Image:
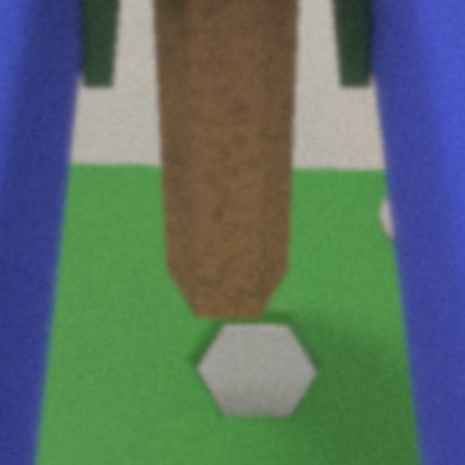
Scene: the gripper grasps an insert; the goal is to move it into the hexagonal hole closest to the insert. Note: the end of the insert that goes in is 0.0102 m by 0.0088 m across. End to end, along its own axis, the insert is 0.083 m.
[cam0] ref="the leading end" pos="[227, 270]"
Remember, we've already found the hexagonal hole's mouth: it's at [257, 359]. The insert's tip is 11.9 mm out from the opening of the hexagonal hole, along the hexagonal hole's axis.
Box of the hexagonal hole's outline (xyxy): [197, 307, 317, 413]

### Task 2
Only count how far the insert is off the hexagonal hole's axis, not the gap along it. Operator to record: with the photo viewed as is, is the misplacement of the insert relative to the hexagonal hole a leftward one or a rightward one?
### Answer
Leftward

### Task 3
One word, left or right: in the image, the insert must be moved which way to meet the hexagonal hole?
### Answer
right
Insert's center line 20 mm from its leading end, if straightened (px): [231, 150]
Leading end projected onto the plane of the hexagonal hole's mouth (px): [225, 331]

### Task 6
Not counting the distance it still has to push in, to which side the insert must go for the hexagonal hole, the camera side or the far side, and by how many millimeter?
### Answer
To the camera side, 2 mm.
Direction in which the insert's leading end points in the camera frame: [0.02, 0.65, 0.76]

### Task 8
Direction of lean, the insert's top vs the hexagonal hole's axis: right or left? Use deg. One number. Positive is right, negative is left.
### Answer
-1
